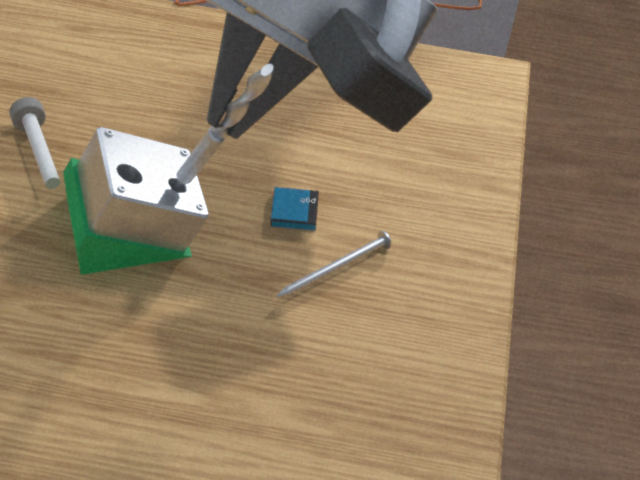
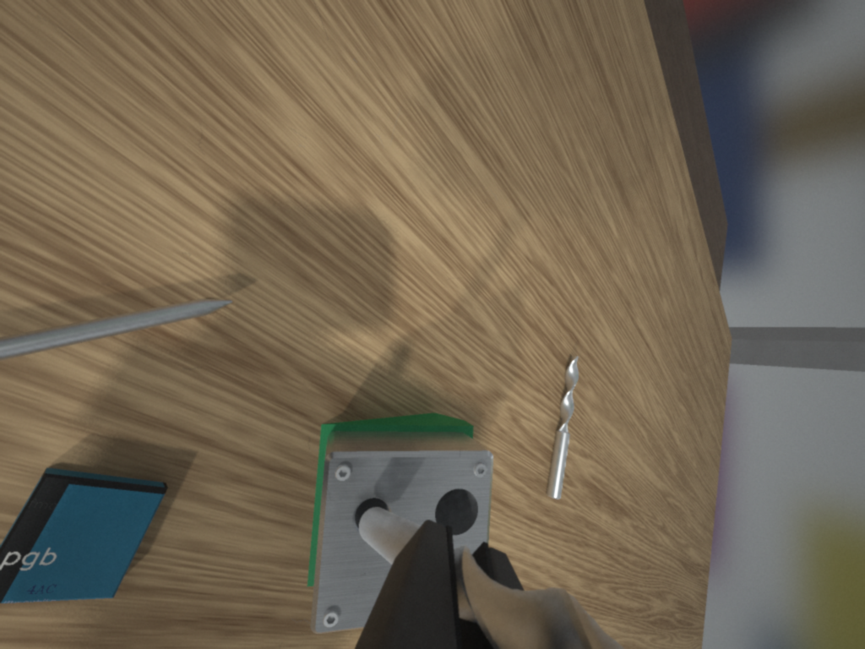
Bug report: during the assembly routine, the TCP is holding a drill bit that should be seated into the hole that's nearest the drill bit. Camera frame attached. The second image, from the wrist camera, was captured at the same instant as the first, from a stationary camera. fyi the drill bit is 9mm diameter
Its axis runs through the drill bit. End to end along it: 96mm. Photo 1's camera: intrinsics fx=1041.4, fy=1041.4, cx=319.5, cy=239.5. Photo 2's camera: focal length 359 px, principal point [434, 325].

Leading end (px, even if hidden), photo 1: [183, 177]
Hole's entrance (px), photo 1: [177, 185]
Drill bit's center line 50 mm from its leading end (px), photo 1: [223, 125]
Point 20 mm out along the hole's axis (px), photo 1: [195, 157]
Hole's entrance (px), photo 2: [372, 516]
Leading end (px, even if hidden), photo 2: [374, 524]
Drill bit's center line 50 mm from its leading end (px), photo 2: [447, 571]
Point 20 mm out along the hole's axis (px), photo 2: [379, 554]
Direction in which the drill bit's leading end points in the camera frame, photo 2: [-0.38, 0.33, 0.86]
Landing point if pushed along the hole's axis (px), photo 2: [372, 514]
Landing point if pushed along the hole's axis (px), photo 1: [178, 186]
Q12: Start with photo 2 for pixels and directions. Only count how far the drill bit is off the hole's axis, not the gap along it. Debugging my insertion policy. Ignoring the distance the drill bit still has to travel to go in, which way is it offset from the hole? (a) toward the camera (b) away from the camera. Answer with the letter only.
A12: a
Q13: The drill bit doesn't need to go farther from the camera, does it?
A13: Yes, it does.
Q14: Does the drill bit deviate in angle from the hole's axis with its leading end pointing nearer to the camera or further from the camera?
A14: Further
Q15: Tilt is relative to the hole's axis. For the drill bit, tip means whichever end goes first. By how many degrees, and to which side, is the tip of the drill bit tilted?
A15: 11° to the left
